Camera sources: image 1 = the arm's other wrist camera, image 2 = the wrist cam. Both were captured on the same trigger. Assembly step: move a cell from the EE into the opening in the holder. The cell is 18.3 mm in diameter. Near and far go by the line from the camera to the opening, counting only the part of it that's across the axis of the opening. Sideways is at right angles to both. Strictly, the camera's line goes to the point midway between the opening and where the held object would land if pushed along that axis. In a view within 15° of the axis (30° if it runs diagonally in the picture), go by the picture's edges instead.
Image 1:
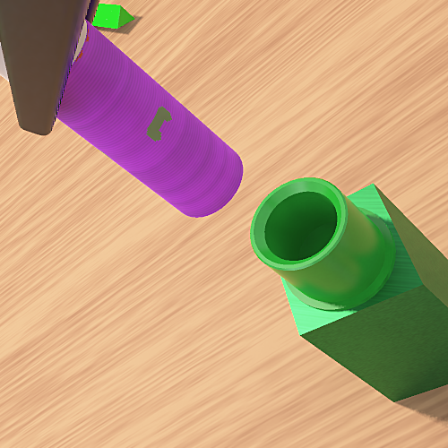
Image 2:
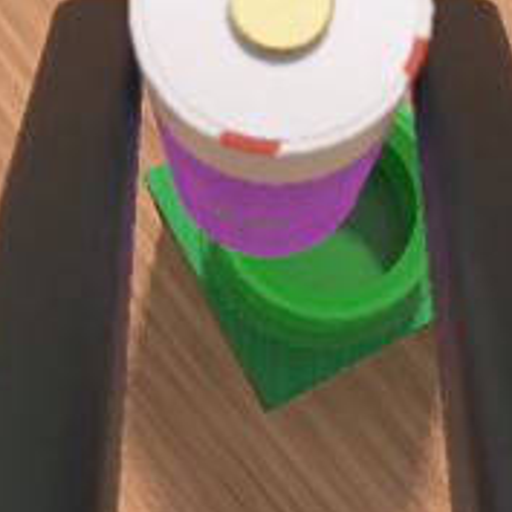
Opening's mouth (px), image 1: [295, 221]
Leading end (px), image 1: [208, 182]
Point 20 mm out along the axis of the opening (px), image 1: [252, 185]
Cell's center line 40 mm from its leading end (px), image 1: [92, 87]
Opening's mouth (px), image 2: [331, 204]
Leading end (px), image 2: [267, 159]
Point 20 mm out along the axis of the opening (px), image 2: [340, 180]
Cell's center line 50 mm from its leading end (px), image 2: [276, 54]
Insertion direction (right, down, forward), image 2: [0.00, 0.17, 0.99]
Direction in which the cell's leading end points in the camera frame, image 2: [0.00, 0.17, 0.99]
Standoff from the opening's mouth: 36 mm
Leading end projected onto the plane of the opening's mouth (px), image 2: [263, 205]
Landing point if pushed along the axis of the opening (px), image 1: [290, 249]
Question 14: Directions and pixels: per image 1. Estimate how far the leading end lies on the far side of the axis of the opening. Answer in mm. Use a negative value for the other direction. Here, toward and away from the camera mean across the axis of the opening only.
-5
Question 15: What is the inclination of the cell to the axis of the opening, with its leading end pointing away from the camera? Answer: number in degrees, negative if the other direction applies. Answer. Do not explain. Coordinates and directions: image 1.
0
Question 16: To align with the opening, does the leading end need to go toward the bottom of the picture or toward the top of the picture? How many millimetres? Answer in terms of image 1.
Up, 6 mm
